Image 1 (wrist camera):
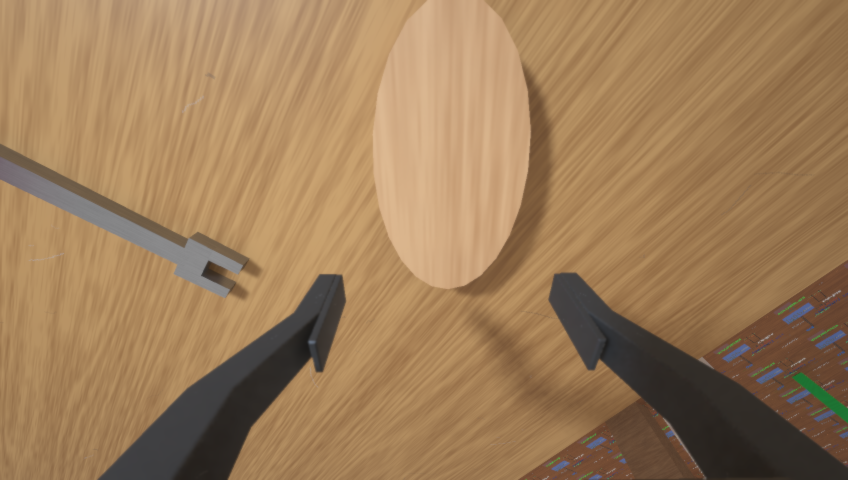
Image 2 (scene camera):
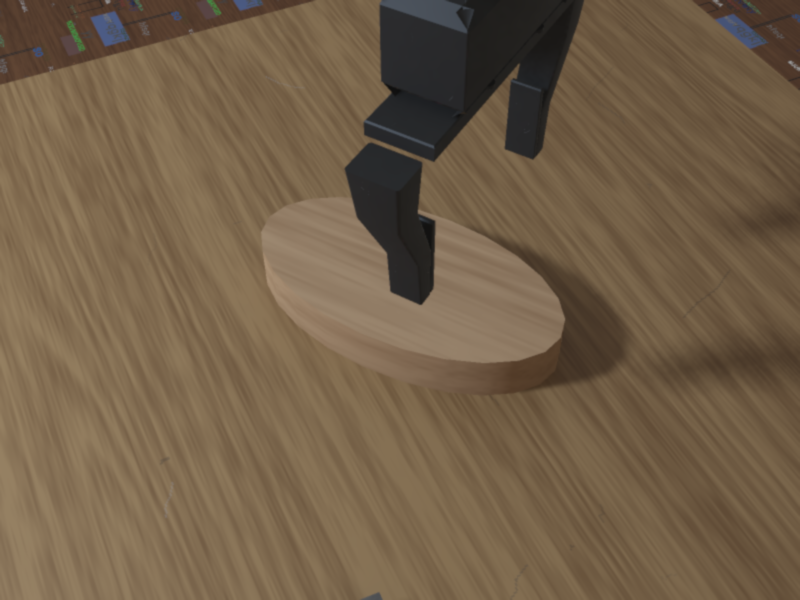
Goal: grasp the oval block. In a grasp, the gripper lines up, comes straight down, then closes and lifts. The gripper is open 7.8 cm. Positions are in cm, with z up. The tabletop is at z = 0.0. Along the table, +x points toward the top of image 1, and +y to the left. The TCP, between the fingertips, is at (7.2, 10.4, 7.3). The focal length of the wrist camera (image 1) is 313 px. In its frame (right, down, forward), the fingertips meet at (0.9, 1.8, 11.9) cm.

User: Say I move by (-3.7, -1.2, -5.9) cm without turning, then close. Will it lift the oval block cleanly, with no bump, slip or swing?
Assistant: No

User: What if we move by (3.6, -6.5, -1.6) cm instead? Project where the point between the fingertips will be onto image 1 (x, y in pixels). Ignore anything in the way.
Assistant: (622, 181)

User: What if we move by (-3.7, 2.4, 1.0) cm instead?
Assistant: (386, 375)
